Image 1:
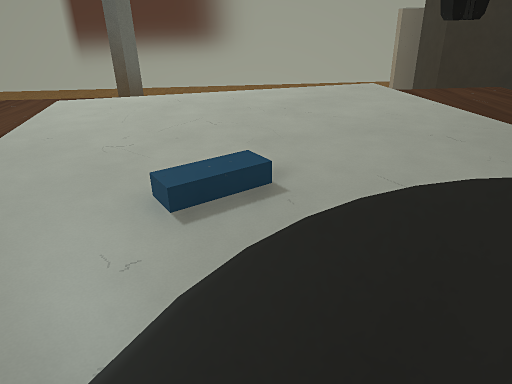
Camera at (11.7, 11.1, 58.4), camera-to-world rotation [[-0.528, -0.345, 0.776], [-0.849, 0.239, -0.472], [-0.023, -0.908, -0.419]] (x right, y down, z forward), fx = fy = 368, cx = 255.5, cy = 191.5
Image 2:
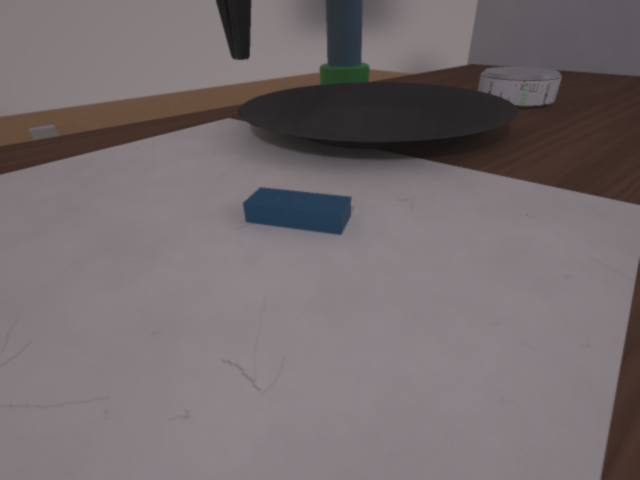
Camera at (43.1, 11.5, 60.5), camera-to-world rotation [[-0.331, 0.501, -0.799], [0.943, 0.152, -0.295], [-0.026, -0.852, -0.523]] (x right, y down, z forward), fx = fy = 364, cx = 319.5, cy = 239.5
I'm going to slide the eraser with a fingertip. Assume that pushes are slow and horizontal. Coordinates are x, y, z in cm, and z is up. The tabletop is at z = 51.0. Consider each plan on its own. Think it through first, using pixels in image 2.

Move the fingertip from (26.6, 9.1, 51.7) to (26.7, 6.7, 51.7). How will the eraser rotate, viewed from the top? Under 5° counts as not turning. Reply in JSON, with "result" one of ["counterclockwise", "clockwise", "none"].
Center of mass: (298, 209)
Path: (387, 218) to (340, 213)
The line of the push goes through the center of mass.
That leaves almost no lever to turn it.
Answer: {"result": "none"}

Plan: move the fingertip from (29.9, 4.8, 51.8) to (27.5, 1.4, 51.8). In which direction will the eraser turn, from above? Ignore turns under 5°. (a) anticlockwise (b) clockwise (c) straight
Center of mass: (298, 209)
Path: (281, 236) to (244, 206)
Looking along the push, its line passes 2.3 cm left of the center of mass.
Pushing on the left turns it clockwise.
Answer: b

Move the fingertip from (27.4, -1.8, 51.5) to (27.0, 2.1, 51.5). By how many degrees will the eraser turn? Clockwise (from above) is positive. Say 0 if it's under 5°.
Center of mass: (298, 209)
Path: (196, 202) to (260, 207)
The line of the push goes through the center of mass.
That leaves almost no lever to turn it.
Answer: 0

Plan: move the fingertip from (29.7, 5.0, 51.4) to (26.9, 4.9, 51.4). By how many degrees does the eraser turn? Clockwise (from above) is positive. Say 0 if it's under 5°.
Center of mass: (298, 209)
Path: (289, 242) to (308, 215)
Looking along the push, its line passes 0.6 cm right of the center of mass.
Pushing on the right turns it counterclockwise.
Answer: -16

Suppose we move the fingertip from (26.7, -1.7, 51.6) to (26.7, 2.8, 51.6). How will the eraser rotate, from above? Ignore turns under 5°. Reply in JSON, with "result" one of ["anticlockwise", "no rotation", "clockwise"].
Center of mass: (298, 209)
Path: (205, 196) to (273, 205)
The line of the push goes through the center of mass.
That leaves almost no lever to turn it.
Answer: {"result": "no rotation"}
